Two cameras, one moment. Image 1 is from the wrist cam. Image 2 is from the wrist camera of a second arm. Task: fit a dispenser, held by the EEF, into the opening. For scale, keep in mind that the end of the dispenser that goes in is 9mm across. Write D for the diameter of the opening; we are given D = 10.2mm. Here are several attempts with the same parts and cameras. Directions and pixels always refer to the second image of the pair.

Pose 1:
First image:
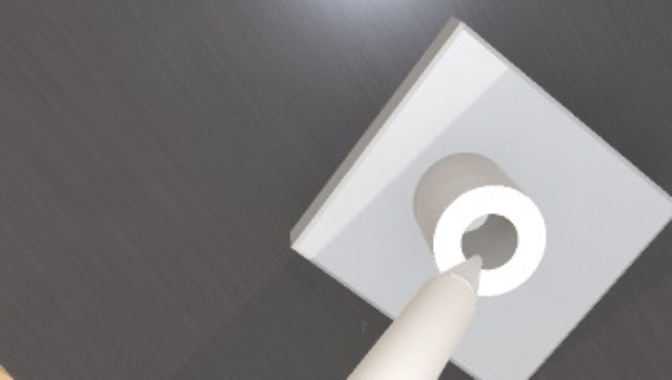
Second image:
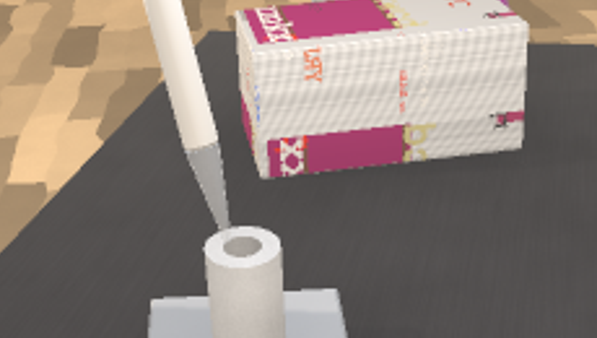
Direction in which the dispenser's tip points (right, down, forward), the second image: [0.27, 0.96, 0.09]
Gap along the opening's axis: 1.6 mm

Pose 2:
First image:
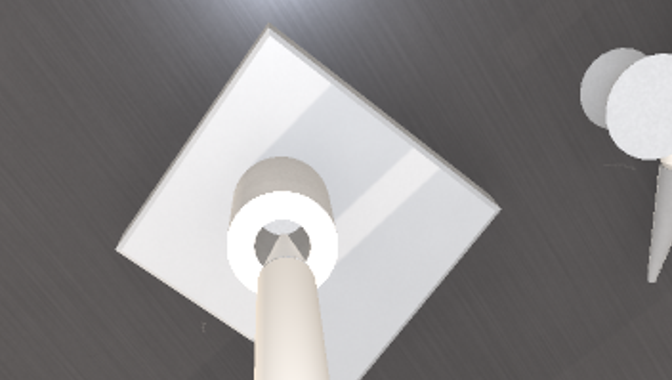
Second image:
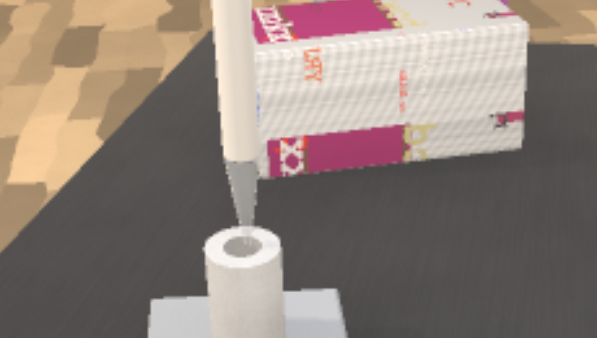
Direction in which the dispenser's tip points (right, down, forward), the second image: [0.09, 0.91, 0.40]
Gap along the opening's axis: 0.2 mm

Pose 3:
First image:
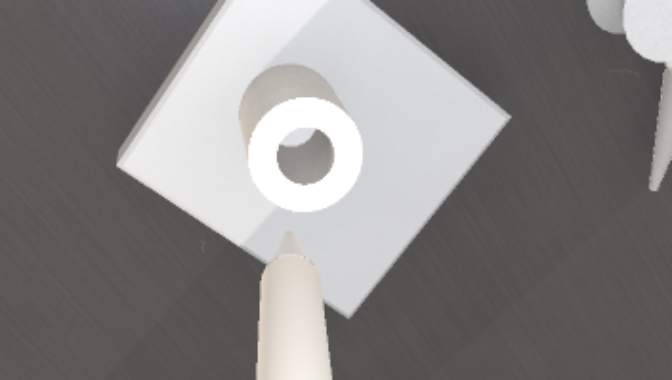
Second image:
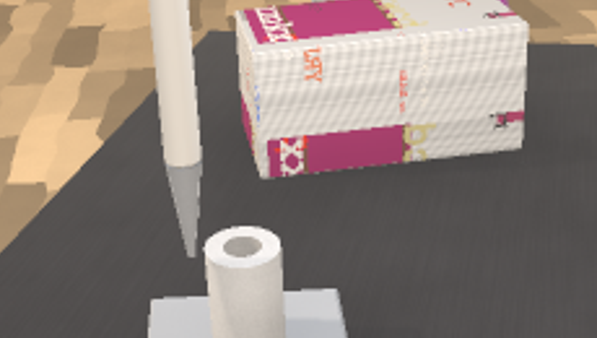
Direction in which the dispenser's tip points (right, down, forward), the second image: [0.09, 0.95, 0.29]
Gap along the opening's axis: 1.6 mm

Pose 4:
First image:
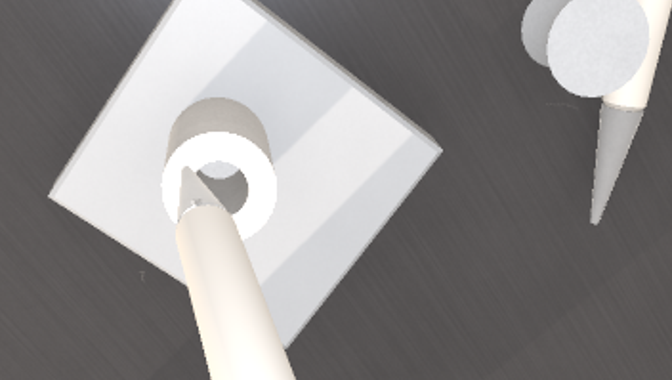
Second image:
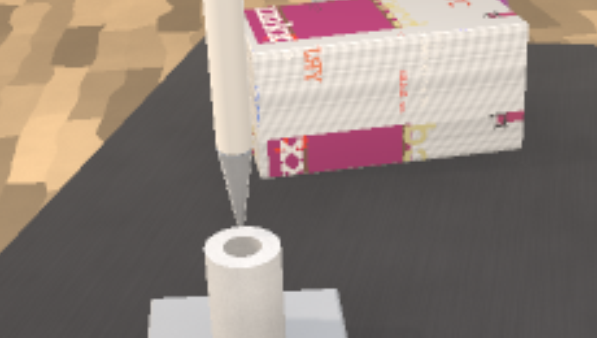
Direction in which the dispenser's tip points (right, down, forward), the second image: [0.09, 0.84, 0.54]
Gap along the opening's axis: 2.3 mm
